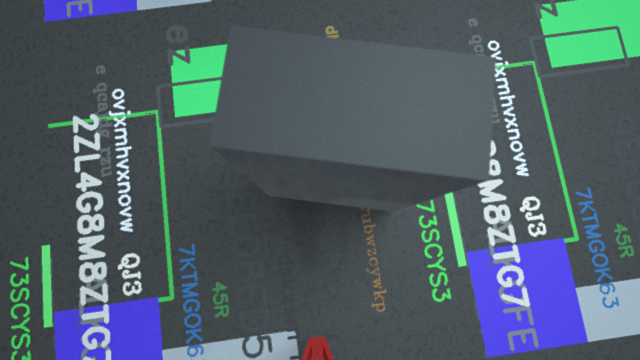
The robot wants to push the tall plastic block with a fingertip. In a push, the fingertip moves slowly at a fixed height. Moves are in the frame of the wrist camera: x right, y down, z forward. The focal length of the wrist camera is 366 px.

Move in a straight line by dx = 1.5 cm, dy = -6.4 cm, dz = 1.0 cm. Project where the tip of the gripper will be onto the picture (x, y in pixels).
(352, 182)

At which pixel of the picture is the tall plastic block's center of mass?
(340, 152)

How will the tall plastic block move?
It slides, and turns counterclockwise by about 15° (seen from above).
